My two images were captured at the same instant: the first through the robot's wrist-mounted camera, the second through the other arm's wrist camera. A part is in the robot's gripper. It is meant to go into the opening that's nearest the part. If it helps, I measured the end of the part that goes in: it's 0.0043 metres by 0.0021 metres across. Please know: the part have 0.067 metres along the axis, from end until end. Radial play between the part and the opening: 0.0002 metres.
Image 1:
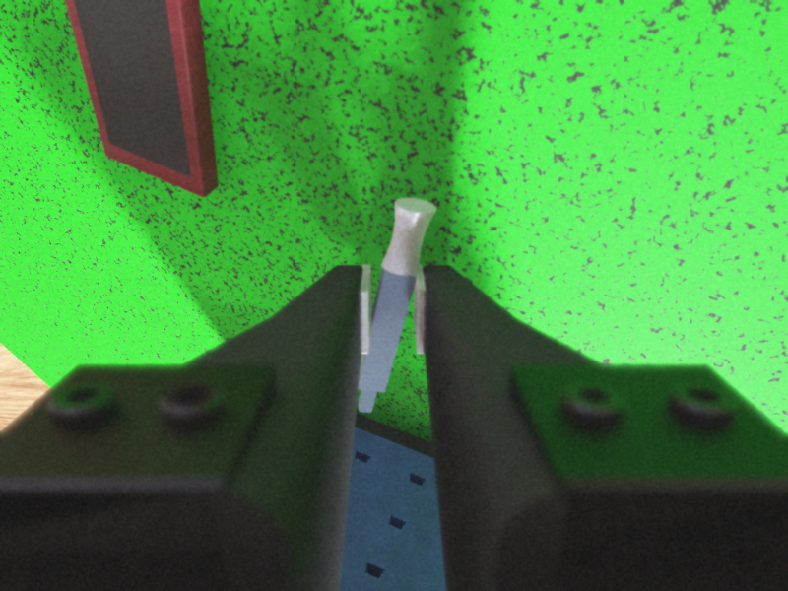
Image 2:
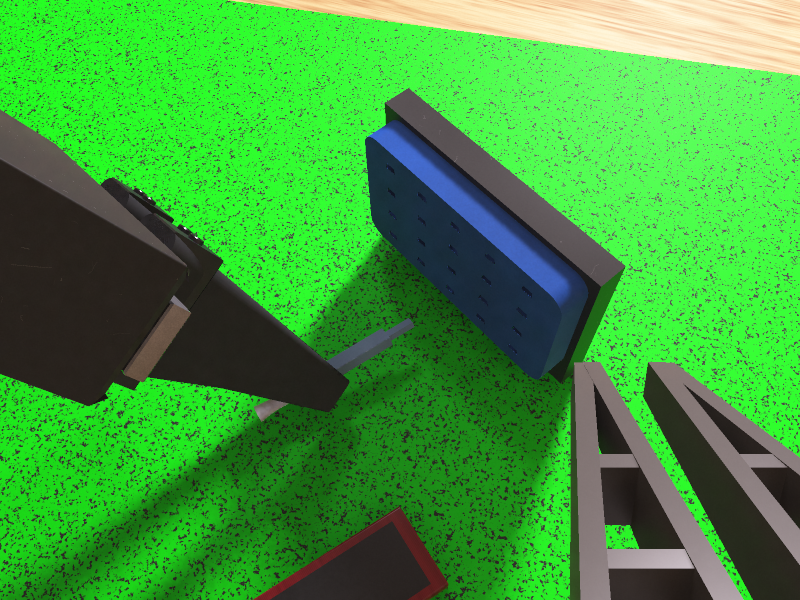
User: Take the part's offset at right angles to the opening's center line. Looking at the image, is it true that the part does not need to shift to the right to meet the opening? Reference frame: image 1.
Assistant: Yes
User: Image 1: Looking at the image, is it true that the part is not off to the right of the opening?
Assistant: No
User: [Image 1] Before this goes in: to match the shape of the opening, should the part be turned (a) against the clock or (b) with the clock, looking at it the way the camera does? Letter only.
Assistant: b
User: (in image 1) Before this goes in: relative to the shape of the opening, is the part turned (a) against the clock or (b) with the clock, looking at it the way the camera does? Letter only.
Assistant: a
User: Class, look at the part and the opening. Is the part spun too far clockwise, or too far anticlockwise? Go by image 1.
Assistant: anticlockwise
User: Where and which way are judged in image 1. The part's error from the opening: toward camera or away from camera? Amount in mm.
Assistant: Away from camera, 2.5 mm.
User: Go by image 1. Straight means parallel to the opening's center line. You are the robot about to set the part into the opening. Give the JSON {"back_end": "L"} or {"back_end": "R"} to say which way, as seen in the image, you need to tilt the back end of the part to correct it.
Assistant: {"back_end": "L"}
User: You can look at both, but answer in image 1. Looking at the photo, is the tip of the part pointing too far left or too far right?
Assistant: It's pointing too far left.
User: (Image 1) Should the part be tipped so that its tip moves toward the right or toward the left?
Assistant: Its tip should move toward the right.
